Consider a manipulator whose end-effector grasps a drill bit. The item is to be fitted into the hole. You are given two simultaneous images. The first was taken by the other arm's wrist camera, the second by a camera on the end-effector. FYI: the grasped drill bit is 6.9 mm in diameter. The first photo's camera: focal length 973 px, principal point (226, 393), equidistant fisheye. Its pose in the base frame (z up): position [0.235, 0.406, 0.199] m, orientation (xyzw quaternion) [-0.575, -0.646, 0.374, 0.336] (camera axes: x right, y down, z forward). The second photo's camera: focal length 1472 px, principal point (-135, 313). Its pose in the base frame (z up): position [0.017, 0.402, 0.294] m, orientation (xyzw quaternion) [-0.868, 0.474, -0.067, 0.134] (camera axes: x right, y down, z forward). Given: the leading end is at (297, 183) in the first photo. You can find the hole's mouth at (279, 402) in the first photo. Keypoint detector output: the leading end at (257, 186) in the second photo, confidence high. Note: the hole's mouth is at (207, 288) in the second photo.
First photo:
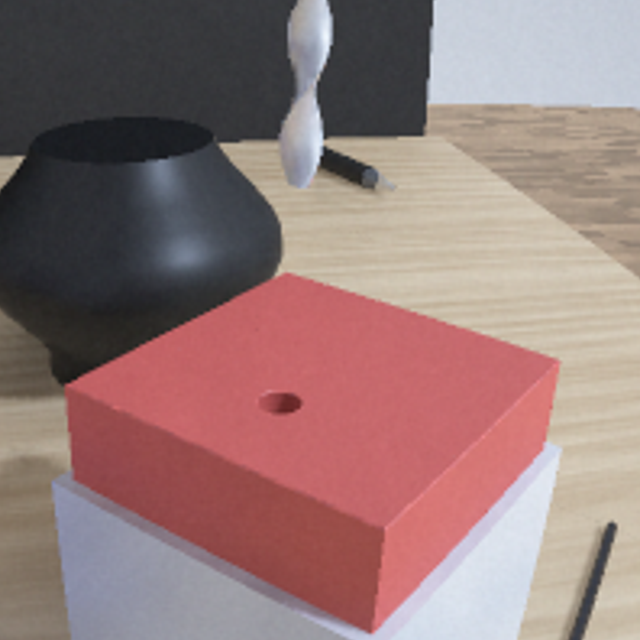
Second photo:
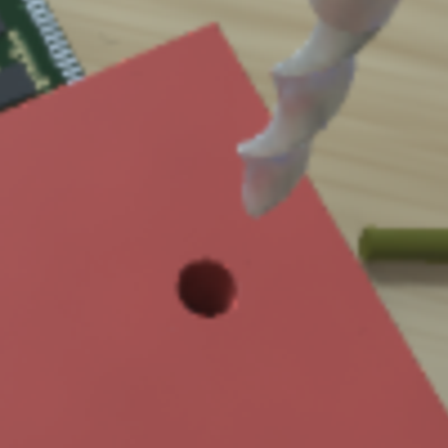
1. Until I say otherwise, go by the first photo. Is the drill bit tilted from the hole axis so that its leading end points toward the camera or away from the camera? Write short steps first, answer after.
If it were straight, the drill bit would be seen about 73° from end-on
It's seen about 75° from end-on
Its top leans 75 - 73 = 2° away from the camera, so its leading end points toward the camera
Final answer: toward
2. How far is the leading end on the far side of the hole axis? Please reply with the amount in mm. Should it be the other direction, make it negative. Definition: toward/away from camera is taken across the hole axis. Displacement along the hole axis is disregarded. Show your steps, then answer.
The first photo: leading end at (297, 183), hole at (279, 402)
The second photo: leading end at (257, 186), hole at (207, 288)
Let g be the gap along the axis, d the offset away from the first photo's camera, and s the offset to the right in the first photo
s ≈ 1.8 mm
In the first photo it looks 34.6 mm out along the axis: 0.86 g + 0.5 d = 34.6
In the second photo it looks 11.5 mm out along the axis: 0.37 g - 0.92 d - 0.08 s = 11.5
Solving: g = 38.6 mm, d = 2.9 mm
Final answer: +2.9
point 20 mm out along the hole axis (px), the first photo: (282, 295)
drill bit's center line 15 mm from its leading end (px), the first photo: (305, 90)
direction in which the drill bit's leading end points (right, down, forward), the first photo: [-0.06, 0.89, 0.46]
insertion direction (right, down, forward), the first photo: [0.00, 0.87, 0.50]
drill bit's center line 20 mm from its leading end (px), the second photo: (297, 104)
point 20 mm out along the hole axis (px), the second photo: (244, 234)
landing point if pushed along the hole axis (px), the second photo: (184, 300)
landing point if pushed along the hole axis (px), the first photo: (289, 394)
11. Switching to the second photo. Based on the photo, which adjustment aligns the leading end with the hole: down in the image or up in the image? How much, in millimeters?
1.6 mm up
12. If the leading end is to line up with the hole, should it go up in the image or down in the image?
up
